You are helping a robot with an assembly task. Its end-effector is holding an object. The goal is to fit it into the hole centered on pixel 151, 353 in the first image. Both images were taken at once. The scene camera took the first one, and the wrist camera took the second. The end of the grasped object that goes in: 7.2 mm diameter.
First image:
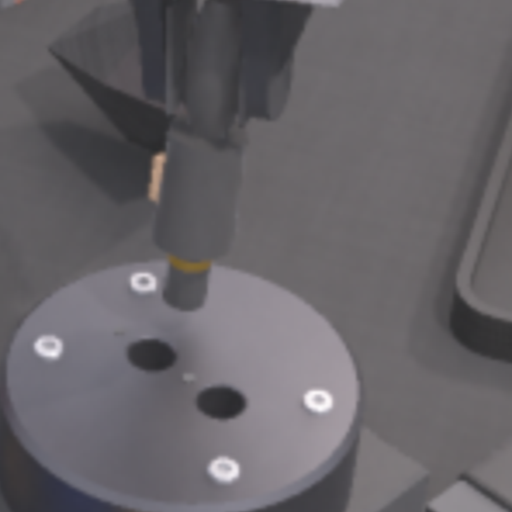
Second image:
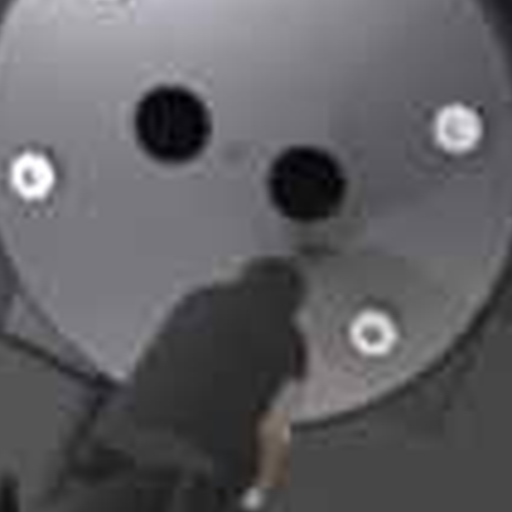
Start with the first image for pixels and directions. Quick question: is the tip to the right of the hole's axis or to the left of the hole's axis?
Right
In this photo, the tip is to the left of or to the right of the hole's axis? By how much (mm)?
Right, 4.4 mm
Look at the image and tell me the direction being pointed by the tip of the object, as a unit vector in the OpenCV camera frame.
[-0.08, 0.77, 0.63]
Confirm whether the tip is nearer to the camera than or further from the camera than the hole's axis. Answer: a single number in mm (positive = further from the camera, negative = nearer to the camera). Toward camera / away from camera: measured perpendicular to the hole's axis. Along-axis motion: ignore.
7.7
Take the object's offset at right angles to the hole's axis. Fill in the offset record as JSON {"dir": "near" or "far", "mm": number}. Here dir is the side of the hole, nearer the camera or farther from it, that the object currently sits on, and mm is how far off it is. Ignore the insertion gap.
{"dir": "far", "mm": 7.7}
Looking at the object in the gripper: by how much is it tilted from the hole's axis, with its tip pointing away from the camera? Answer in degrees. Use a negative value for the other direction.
-8
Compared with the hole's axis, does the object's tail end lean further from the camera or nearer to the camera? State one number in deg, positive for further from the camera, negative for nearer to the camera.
8
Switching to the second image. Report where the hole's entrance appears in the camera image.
[306, 186]
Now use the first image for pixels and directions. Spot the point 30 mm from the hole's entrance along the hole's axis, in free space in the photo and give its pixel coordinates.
[164, 215]
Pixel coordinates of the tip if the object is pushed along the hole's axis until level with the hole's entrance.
[181, 324]
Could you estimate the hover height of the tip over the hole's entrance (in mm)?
5.7 mm
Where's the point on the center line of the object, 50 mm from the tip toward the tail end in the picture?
[222, 36]
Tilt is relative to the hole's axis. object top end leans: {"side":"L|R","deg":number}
{"side":"R","deg":2}
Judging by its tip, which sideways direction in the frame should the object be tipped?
Right
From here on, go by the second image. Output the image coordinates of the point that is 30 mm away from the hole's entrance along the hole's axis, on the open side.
[207, 287]
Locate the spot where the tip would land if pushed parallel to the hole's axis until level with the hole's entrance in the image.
[288, 268]
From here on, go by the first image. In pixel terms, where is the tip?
[184, 299]
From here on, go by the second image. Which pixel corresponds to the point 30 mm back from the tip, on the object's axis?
[161, 479]
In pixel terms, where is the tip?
[272, 287]
